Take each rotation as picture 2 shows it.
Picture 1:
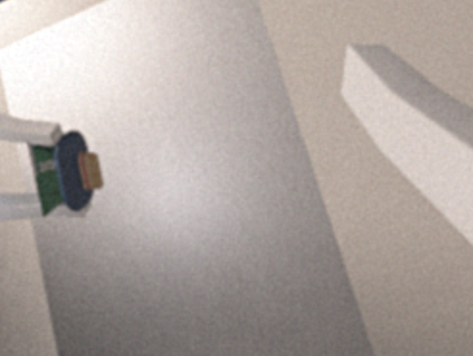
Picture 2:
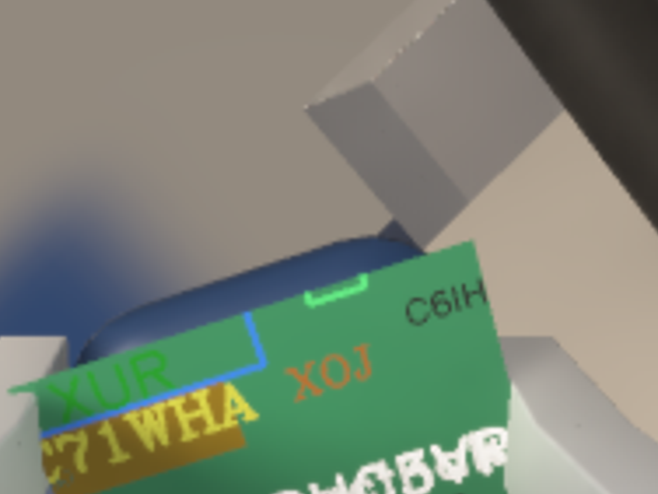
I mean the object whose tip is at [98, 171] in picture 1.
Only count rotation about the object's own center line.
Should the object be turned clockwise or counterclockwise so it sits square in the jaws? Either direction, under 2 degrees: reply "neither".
Clockwise
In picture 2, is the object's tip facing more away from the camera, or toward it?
Away
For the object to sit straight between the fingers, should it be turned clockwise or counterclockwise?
Clockwise
